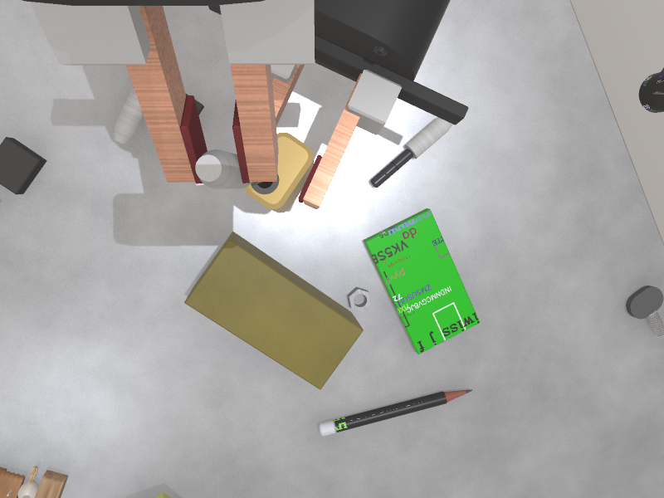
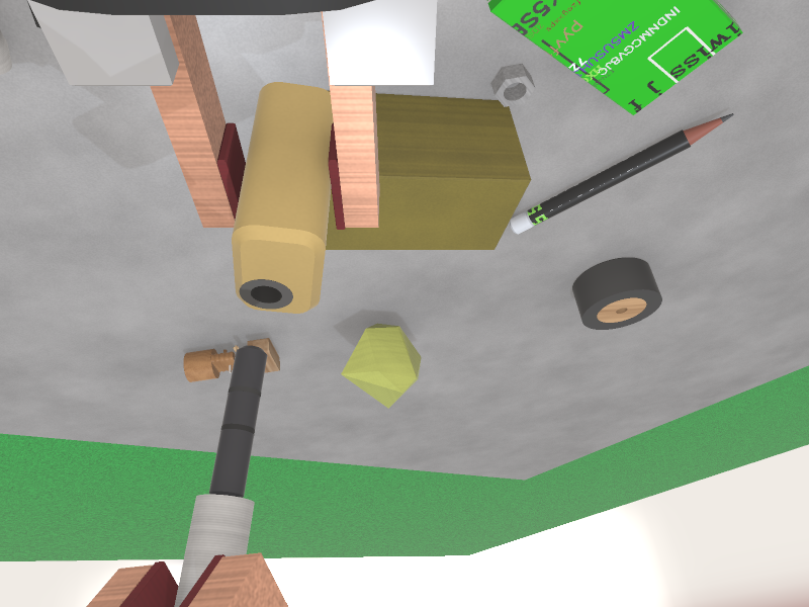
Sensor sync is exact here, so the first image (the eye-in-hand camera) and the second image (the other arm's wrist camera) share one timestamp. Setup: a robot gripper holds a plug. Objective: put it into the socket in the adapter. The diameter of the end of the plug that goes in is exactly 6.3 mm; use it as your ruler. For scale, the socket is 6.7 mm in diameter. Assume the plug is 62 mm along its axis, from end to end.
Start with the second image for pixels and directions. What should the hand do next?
Swing the plug's rear end 7° closer to the camera, pivoting on its tip. Move the plug 1.2 mm right. Then push it straight in.
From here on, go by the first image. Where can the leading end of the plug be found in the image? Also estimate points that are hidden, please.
[258, 174]
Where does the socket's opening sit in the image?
[264, 179]
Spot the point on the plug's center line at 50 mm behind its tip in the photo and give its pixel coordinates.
[221, 169]
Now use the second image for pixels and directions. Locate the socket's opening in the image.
[266, 294]
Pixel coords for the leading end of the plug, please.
[252, 349]
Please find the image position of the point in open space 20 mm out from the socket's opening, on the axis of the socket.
[254, 377]
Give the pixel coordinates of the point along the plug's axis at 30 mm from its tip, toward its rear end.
[225, 499]
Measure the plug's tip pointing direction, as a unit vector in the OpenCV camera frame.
[0.06, -0.89, 0.45]
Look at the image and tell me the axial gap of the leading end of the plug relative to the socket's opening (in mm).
13.7 mm
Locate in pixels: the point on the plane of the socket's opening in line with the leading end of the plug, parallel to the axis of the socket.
[260, 294]
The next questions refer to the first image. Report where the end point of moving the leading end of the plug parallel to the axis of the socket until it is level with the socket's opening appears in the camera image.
[262, 178]
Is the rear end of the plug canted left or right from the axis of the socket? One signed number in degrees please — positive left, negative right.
6
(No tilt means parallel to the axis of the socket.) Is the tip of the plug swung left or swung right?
It's swung right.
